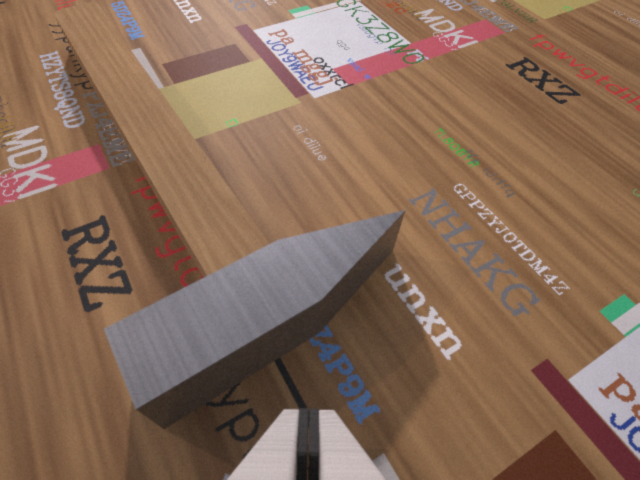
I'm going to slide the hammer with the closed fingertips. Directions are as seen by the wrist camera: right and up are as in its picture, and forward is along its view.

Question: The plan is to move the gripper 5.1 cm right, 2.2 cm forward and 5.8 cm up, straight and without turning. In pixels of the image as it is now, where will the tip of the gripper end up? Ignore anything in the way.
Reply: [484, 189]

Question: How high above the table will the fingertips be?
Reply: 2.8 cm

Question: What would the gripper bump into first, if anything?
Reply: Nothing
